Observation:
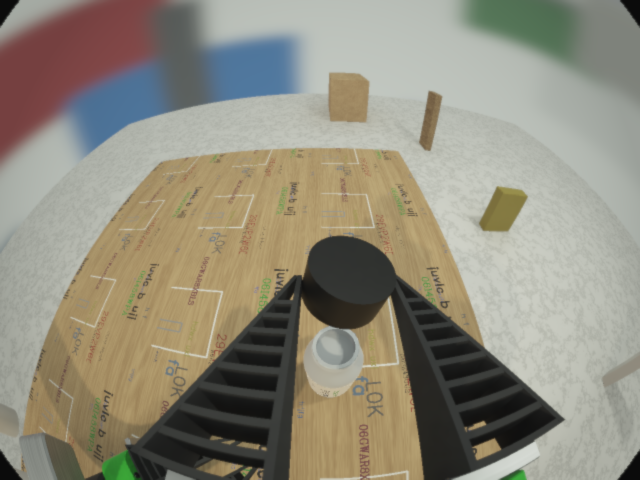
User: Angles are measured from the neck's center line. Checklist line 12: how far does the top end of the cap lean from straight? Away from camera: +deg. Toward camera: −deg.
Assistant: 8.1°
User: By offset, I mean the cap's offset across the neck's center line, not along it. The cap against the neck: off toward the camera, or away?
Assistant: away
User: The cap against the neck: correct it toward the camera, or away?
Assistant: toward the camera
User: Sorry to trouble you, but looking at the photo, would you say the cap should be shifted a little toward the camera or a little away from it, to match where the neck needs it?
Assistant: toward
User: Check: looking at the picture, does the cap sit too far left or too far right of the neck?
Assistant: Too far left
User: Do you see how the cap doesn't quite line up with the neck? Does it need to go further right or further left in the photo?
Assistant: It needs to go further right.
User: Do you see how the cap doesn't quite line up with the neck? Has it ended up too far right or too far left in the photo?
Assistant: It's ended up too far left.
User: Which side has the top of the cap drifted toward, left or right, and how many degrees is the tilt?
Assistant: Right, 10.5°
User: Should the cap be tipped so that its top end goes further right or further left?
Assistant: left
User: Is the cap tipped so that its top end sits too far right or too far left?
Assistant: right
